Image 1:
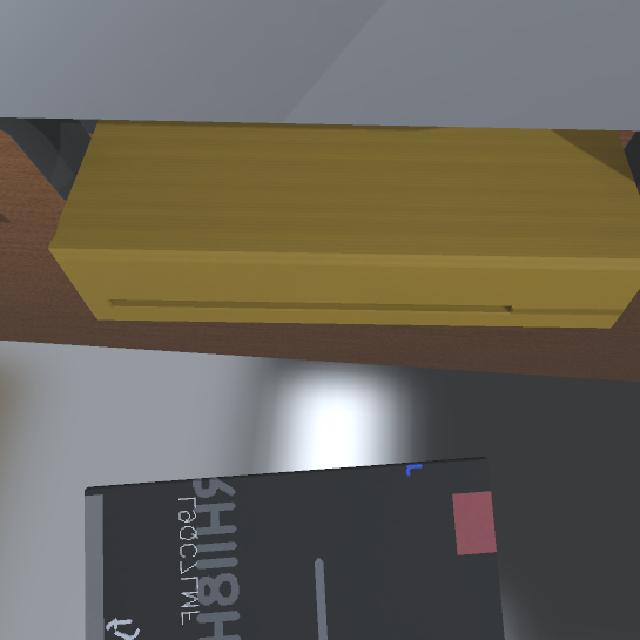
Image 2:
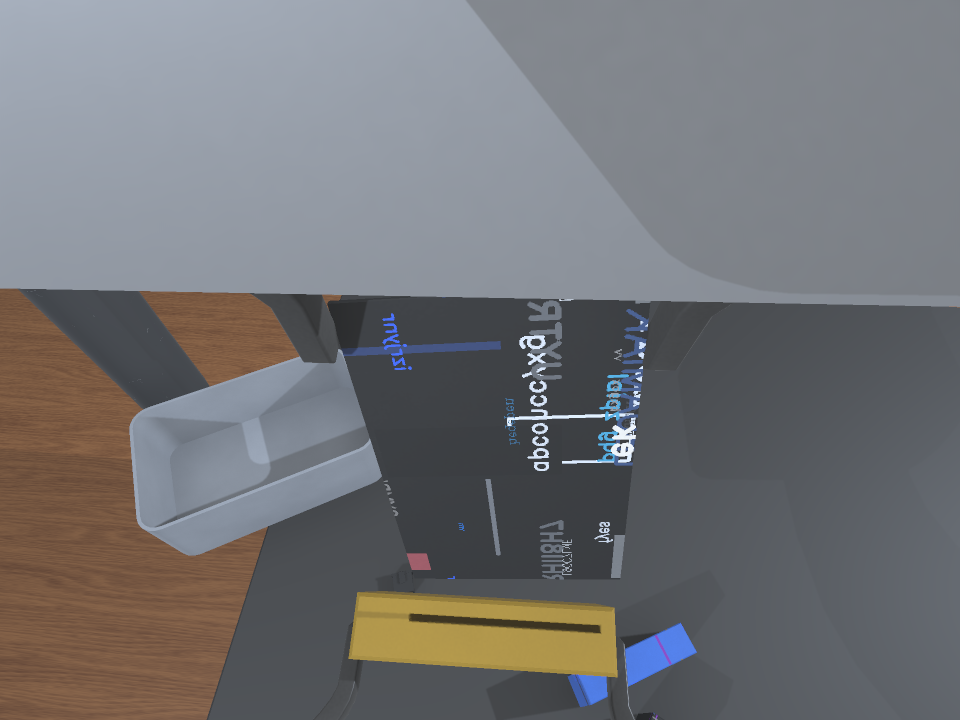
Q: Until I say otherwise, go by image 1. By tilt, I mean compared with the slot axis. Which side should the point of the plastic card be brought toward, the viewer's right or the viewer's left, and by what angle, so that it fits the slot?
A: The viewer's right, 8°

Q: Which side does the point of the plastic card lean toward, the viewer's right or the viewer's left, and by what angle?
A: The viewer's left, 8°

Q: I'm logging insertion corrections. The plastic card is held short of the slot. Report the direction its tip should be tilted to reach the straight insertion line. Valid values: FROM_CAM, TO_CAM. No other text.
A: FROM_CAM

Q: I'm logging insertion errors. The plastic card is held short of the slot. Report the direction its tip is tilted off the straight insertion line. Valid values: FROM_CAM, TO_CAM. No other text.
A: TO_CAM

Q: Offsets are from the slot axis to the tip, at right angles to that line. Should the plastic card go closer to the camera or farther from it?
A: Closer

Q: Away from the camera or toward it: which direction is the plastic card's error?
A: Away from the camera.

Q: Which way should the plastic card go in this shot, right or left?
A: It should go right.

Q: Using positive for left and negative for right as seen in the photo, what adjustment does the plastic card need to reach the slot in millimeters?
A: -1.6 mm

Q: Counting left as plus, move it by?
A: -1.6 mm
